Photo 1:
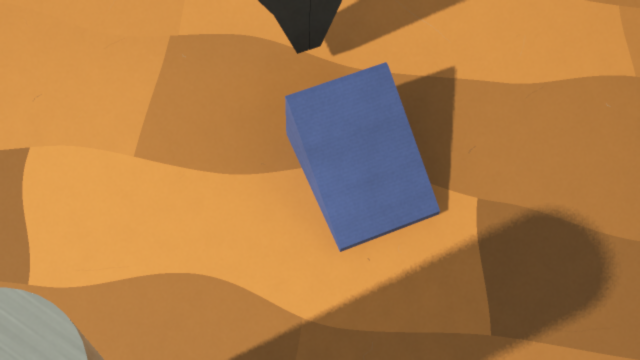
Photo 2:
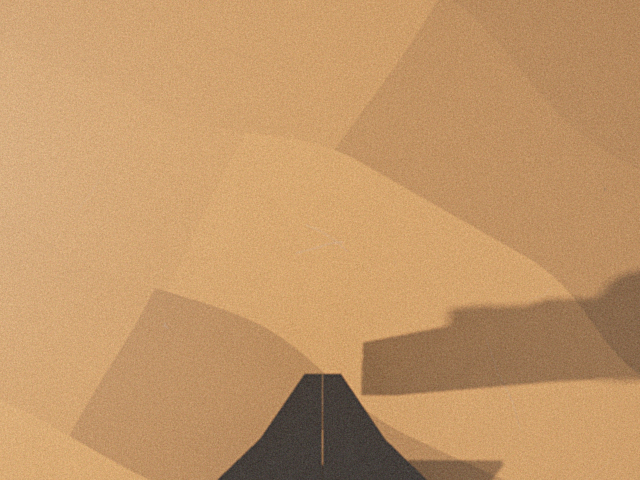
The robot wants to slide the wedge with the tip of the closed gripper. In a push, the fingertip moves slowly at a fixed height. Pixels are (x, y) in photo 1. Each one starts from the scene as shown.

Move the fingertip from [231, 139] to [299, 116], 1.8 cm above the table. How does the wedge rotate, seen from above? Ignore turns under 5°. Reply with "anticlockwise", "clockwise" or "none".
clockwise

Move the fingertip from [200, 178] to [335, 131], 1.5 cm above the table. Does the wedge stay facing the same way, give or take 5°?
No

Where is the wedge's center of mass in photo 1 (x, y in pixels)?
[354, 146]

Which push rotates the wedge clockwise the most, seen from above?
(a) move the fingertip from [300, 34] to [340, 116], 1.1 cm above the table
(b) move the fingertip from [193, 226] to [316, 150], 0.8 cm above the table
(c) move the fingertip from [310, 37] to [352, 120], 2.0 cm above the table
(b)
